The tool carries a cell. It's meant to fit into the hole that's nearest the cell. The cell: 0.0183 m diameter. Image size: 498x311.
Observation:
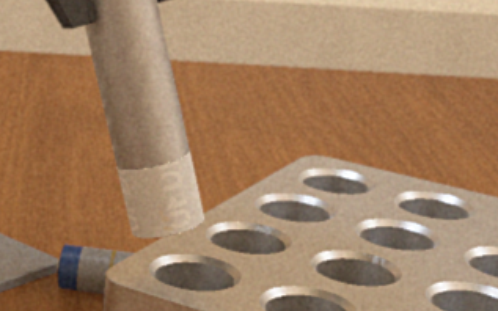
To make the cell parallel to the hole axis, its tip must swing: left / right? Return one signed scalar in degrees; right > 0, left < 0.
-17
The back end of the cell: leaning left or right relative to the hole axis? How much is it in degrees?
17° left
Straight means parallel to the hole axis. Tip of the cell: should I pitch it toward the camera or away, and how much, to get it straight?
Away, 5°
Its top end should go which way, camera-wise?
Toward the camera.
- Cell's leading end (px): [168, 226]
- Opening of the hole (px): [194, 272]
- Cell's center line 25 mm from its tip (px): [146, 130]
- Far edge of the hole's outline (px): [196, 256]
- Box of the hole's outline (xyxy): [155, 256, 235, 288]
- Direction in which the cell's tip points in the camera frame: [0.23, 0.95, 0.19]
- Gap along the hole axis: 12 mm
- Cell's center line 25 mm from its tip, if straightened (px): [177, 130]
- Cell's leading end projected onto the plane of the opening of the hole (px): [164, 270]
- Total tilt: 18°
